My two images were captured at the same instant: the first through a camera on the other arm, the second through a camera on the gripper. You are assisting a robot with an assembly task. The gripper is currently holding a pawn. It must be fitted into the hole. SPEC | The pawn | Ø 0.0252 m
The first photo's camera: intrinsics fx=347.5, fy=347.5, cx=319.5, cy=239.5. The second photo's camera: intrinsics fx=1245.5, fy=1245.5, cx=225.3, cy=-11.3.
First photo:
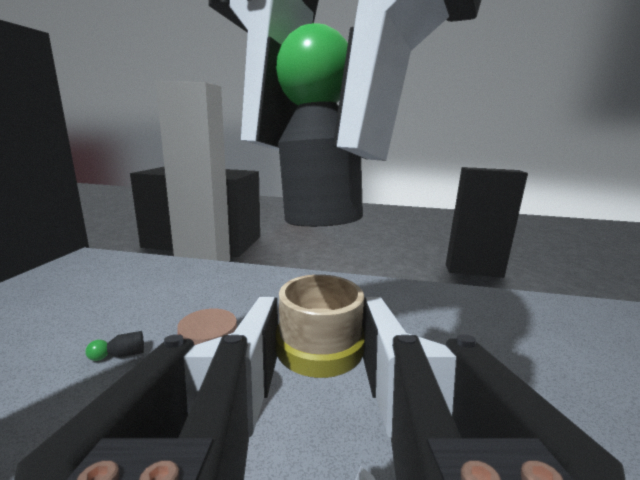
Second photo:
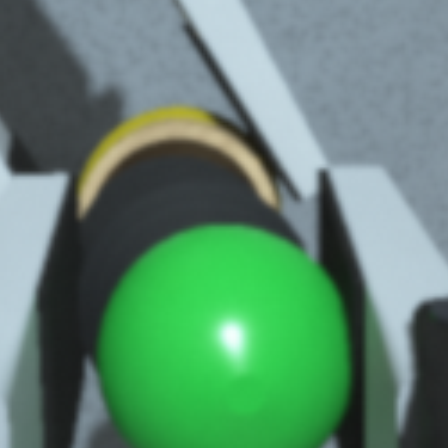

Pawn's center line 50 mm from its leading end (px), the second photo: [234, 373]
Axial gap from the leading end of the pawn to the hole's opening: 26 mm
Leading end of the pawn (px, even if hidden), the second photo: [174, 257]
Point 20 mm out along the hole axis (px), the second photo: [175, 248]
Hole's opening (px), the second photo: [177, 226]

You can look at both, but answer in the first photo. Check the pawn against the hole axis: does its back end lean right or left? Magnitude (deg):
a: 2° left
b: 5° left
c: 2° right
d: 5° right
b
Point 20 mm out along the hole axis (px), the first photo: [323, 237]
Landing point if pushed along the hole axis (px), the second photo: [177, 226]
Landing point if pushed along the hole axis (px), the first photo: [321, 291]
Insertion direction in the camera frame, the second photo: [-0.02, 0.04, 1.00]

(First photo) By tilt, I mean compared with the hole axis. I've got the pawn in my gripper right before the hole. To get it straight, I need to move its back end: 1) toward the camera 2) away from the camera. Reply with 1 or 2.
1
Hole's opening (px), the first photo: [321, 291]
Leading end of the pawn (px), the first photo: [323, 218]

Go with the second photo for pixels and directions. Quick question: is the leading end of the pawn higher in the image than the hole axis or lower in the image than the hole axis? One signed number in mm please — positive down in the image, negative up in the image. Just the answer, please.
0
